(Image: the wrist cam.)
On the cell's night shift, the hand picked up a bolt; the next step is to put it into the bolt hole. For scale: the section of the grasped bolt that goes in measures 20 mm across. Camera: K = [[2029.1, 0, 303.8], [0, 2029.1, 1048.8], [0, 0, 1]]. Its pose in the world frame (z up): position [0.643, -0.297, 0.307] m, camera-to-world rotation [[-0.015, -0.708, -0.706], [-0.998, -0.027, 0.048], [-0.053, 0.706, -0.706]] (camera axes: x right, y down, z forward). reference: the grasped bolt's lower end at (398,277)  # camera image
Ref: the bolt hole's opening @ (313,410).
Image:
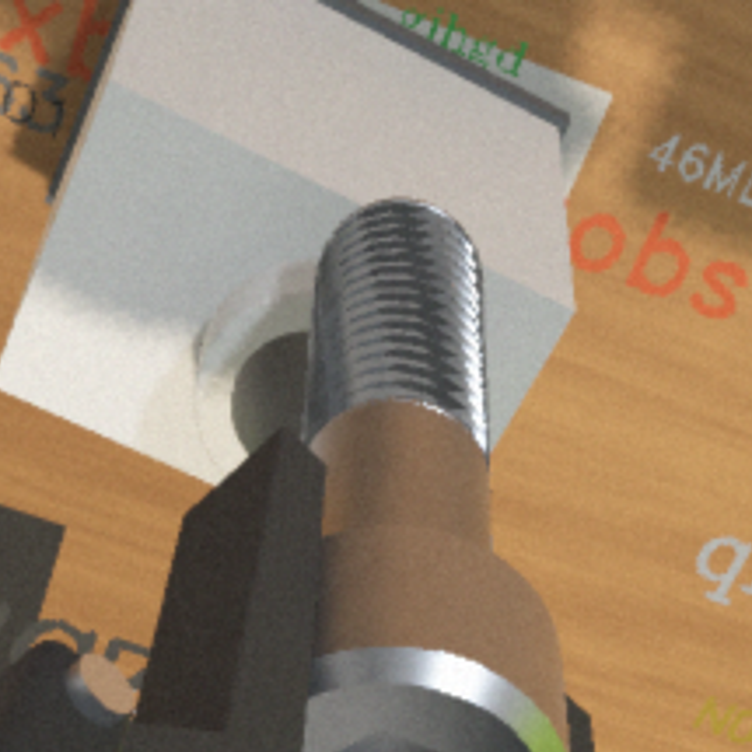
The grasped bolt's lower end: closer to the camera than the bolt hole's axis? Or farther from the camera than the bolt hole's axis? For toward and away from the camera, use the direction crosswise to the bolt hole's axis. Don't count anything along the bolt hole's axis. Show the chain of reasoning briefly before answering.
Tip at (398,277), bolt hole at (313,410)
Gap along the axis ≈ 0.3 mm
Pushed straight in, it lands at (398,275)
Its miss has a component of 140.4 px closer to the camera
Scale that way ≈ 7.86 px/mm
Offset = 140.4 / 7.86 = 17.9 mm
Final answer: Closer
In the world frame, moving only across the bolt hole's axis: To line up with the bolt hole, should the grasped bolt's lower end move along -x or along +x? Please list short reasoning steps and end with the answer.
Move right ≈ -9.1 mm, along [-0.07, -1.00, 0.00]
Move farther from the camera ≈ 17.9 mm, along [-1.00, 0.07, 0.00]
x: -9.1 × -0.07 + 17.9 × -1.0 = -17.3 mm
Final answer: -x
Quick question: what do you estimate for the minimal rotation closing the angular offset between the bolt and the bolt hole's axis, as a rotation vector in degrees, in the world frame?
[-1, 1, 0]
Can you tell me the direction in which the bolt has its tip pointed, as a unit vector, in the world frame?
[0.01, 0.01, -1.00]
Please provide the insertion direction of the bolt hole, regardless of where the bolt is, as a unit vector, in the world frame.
[0.00, 0.00, -1.00]
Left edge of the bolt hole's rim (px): (230,403)
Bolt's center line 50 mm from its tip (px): (393,499)
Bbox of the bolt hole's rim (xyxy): [230, 330, 396, 485]
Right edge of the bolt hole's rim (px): (396,416)
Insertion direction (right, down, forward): [0.05, -0.71, 0.71]
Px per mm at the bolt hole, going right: 8.0
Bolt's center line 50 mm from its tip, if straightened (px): (388,494)
